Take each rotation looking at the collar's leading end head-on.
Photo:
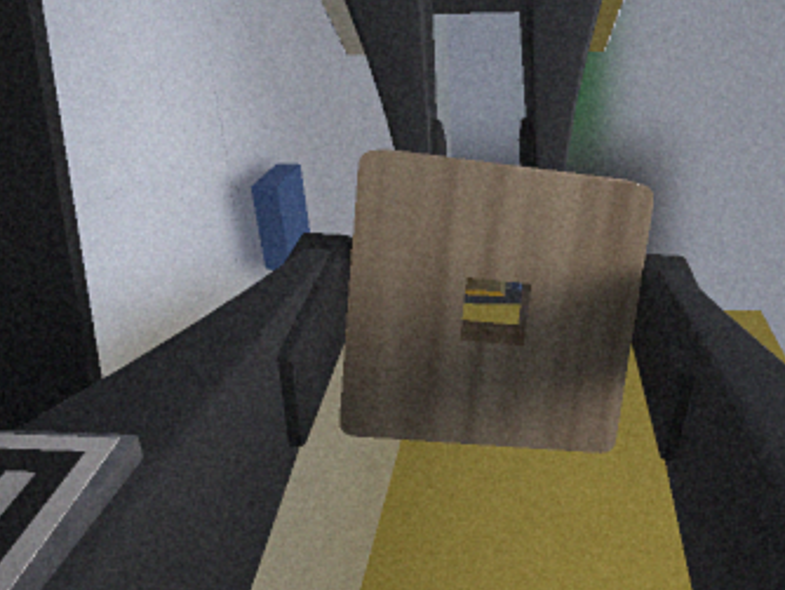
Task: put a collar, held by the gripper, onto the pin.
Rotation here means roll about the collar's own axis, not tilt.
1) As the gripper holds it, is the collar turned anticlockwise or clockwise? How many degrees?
3.3° anticlockwise
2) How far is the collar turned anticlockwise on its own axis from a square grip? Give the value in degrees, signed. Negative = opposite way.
3.3
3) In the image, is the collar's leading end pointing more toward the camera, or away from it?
away
